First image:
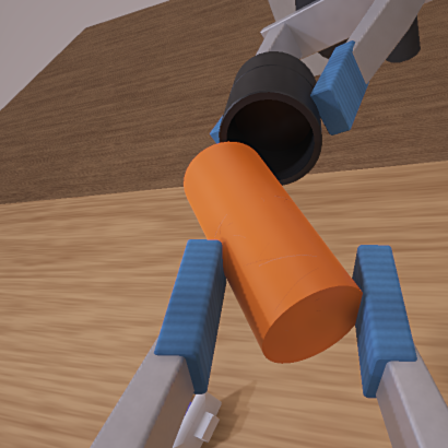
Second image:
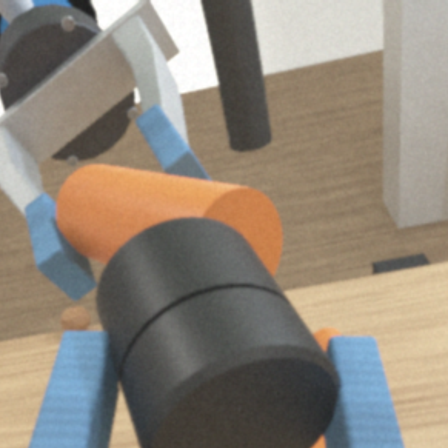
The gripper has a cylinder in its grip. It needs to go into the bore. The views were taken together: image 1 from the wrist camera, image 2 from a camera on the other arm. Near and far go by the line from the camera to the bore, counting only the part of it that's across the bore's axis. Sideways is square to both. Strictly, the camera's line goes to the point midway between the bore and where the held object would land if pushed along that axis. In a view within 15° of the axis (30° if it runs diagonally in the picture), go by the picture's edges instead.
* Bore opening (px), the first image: (270,143)
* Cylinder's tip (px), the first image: (225,179)
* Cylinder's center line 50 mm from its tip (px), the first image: (286,280)
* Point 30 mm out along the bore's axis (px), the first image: (265,192)
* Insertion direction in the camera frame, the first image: [0.00, -0.69, 0.72]
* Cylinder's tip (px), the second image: (239,251)
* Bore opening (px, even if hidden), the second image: (179,291)
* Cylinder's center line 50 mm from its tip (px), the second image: (126,220)
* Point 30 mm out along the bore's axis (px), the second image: (145,222)
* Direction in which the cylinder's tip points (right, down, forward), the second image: [0.64, 0.33, -0.70]
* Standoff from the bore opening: 10 mm
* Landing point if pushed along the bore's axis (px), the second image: (255,276)
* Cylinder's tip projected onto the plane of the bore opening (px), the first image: (229,164)
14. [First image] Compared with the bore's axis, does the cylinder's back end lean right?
Yes
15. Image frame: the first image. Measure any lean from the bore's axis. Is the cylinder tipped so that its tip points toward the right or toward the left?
Its tip points toward the left.
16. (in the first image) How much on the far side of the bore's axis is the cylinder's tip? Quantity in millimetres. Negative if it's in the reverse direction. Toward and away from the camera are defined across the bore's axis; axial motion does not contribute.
12
